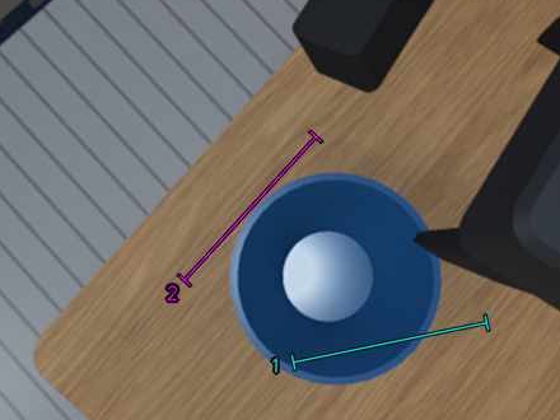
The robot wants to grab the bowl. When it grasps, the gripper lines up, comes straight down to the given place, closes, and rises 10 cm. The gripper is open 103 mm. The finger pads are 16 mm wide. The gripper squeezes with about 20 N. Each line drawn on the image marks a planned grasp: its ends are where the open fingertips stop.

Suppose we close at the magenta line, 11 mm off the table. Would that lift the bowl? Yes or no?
No
